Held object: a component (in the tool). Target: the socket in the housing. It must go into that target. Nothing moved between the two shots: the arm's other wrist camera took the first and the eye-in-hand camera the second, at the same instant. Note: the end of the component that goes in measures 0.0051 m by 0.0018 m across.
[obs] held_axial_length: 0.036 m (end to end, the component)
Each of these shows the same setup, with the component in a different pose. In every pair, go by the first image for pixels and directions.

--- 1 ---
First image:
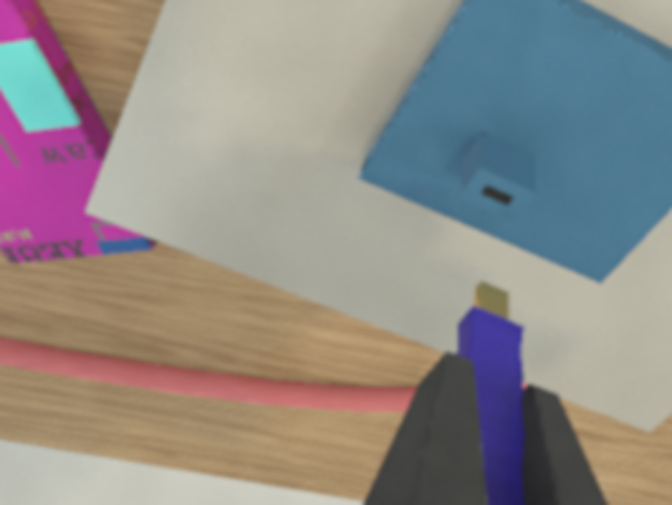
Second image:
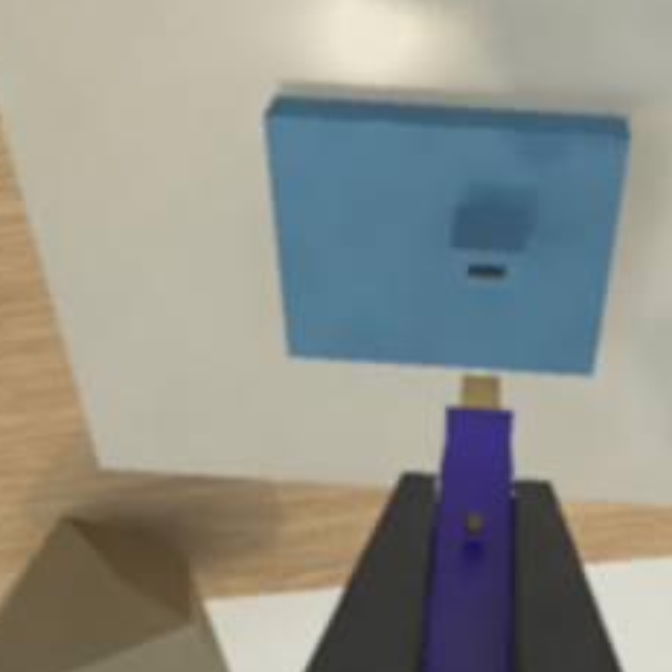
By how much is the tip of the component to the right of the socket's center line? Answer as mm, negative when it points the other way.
0

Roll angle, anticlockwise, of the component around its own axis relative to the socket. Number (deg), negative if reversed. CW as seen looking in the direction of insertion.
0

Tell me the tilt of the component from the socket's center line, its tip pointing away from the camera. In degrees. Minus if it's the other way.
0

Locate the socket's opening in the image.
(497, 195)

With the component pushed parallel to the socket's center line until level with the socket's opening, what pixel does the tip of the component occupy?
(497, 195)

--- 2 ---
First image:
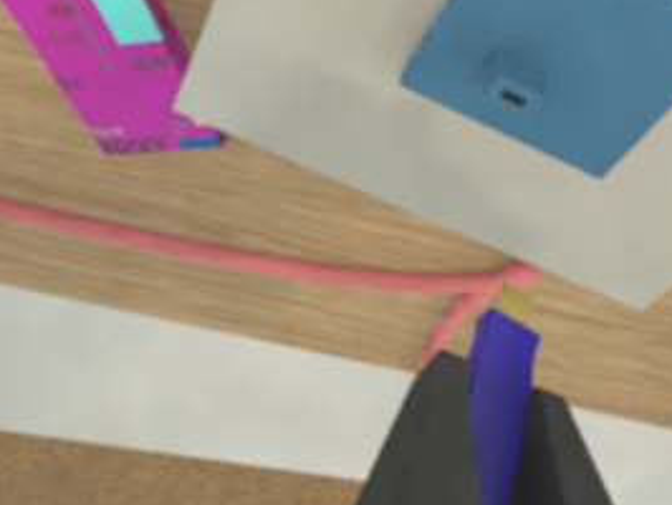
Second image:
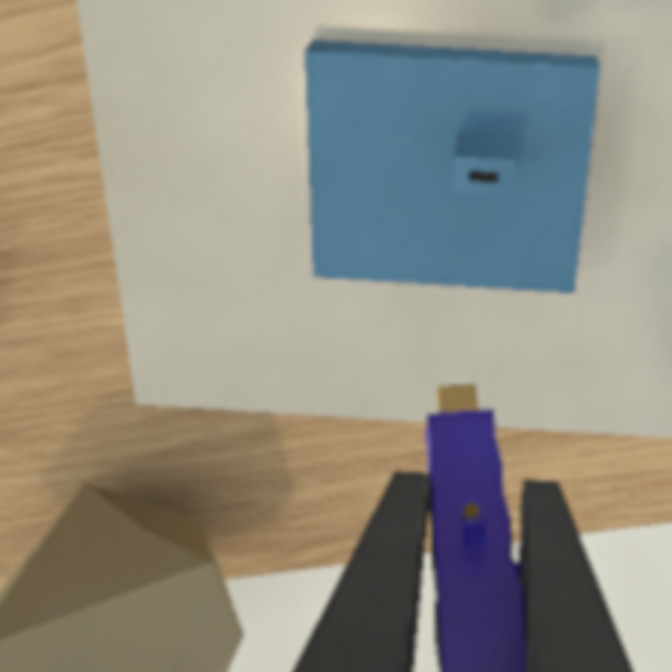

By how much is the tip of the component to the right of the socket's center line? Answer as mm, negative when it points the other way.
+3

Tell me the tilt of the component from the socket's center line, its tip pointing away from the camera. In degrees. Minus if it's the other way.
+2

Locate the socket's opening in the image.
(513, 98)

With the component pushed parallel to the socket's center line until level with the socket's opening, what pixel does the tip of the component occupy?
(528, 91)

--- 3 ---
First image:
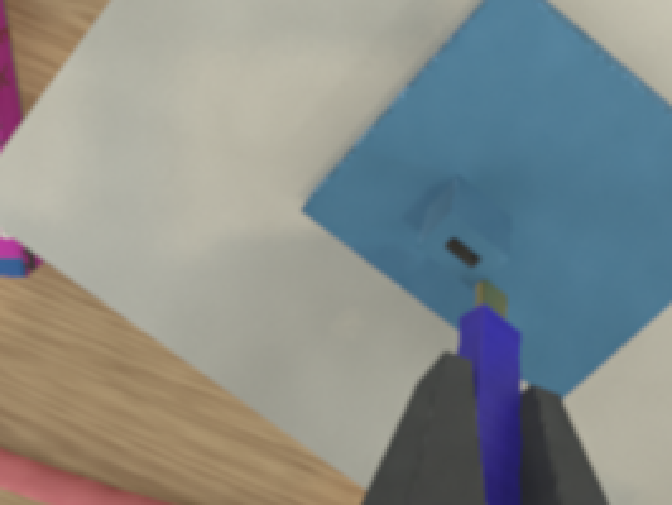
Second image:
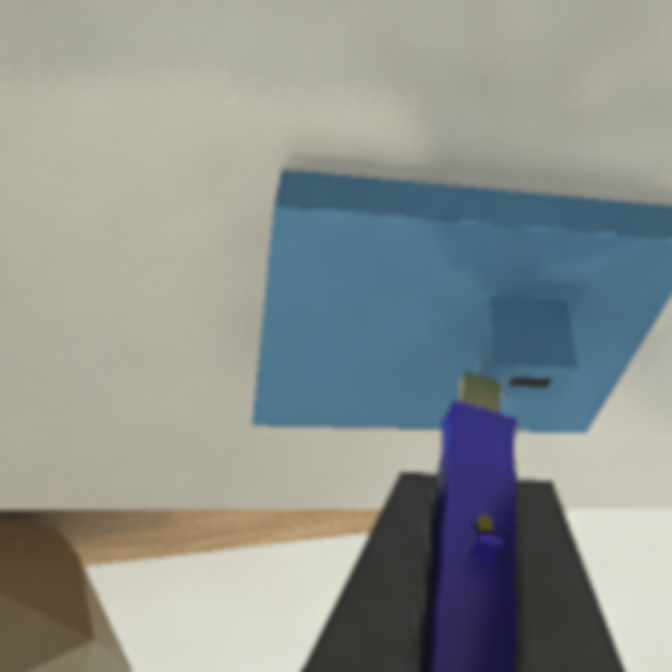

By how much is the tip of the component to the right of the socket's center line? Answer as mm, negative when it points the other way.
+5

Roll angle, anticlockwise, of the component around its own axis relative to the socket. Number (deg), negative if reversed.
-8

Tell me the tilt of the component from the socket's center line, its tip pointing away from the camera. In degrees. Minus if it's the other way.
-11

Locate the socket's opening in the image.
(462, 252)

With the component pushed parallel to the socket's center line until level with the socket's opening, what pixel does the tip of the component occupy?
(492, 286)
